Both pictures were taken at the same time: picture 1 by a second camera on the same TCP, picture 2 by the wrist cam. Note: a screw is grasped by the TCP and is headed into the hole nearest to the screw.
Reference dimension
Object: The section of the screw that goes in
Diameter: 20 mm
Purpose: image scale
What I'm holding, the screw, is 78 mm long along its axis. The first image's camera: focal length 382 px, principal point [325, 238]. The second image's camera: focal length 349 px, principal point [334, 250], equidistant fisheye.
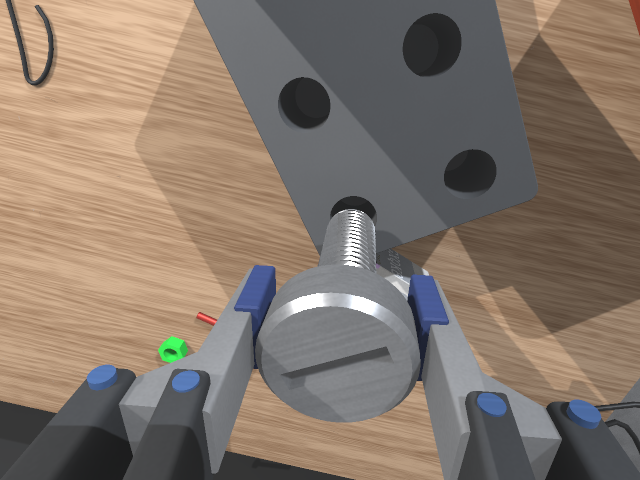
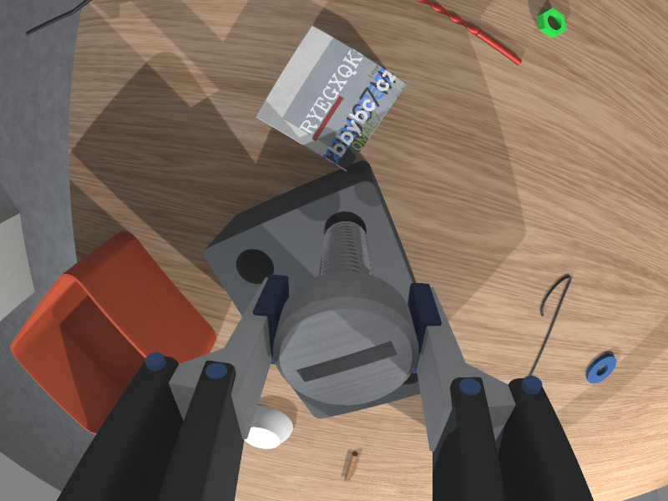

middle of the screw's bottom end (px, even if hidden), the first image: [351, 230]
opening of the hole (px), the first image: [353, 218]
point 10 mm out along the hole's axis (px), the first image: [352, 227]
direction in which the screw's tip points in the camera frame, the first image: [0.11, -0.42, 0.90]
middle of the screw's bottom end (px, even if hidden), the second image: [345, 240]
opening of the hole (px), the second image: [345, 231]
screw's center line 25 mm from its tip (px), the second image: [345, 266]
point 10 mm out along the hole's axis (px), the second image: [344, 240]
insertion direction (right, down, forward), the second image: [0.05, -0.42, 0.90]
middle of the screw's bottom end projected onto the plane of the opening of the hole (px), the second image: [346, 230]
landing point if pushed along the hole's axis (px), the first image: [351, 219]

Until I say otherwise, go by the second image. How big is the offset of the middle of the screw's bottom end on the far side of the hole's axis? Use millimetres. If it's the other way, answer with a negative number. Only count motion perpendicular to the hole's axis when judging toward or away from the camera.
-0.6
